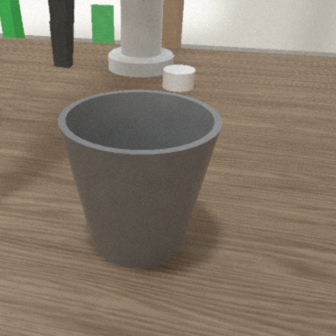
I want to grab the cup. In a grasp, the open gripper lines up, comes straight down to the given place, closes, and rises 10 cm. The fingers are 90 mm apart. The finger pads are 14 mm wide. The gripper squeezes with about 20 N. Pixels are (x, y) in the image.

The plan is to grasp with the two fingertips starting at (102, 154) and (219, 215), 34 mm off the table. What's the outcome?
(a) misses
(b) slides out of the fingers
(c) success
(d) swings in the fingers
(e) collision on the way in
c
